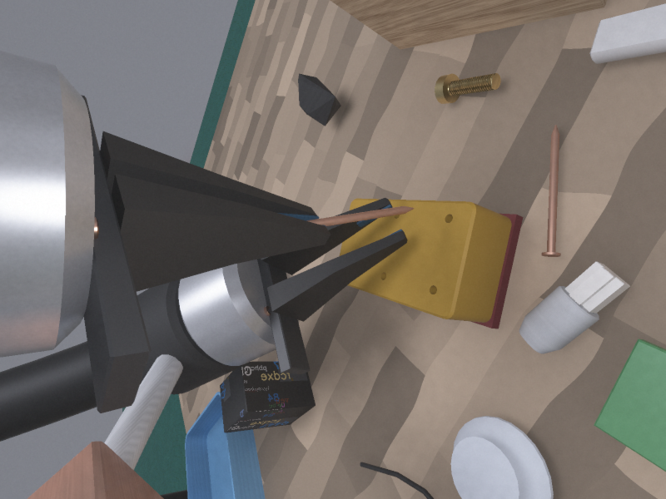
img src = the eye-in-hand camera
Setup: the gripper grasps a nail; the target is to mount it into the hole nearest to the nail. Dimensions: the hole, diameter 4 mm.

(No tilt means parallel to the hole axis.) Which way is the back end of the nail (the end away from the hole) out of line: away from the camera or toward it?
Away from the camera
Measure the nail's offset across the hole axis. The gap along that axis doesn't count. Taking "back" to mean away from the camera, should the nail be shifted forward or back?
forward
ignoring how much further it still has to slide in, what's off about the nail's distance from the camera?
it's too far
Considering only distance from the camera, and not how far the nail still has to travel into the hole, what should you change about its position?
Move it closer to the camera
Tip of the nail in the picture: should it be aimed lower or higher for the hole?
lower
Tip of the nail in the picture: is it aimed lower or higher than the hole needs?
higher
